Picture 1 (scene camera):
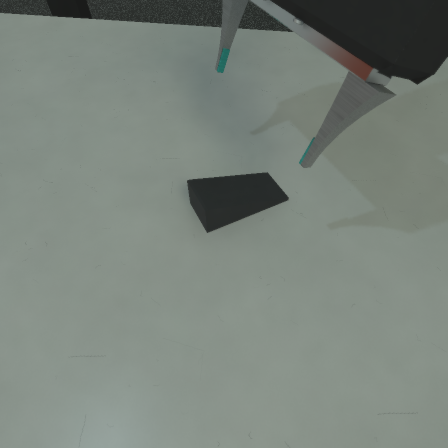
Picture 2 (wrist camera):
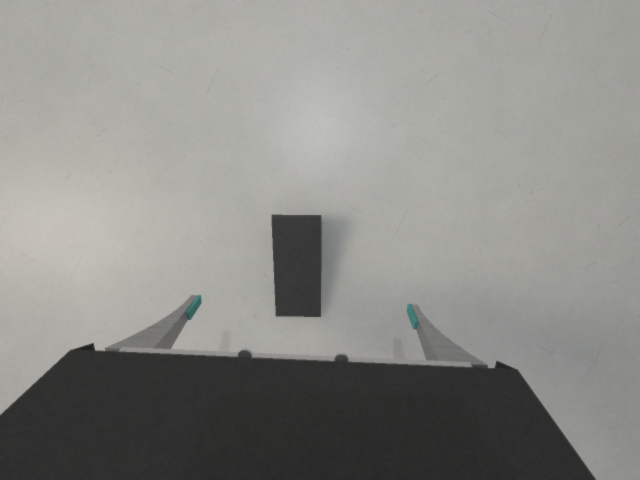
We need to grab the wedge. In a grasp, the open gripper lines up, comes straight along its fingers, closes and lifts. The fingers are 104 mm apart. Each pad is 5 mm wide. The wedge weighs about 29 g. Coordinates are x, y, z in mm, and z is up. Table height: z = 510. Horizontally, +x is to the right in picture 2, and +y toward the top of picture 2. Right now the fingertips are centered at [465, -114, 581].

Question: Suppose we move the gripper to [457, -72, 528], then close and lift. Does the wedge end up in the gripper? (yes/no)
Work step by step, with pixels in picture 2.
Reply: Open fingertips: [218, 221] and [376, 227]
Their height above the table: 18 mm
Way in: clear.
The fingers overlap it by 6 mm from their tips.
Width at the pads: 31 mm
Once gripped, the pads press on it head-on.
Weight: about 29 g
Center of mass: [298, 254]
The pads can hold that.
Answer: yes
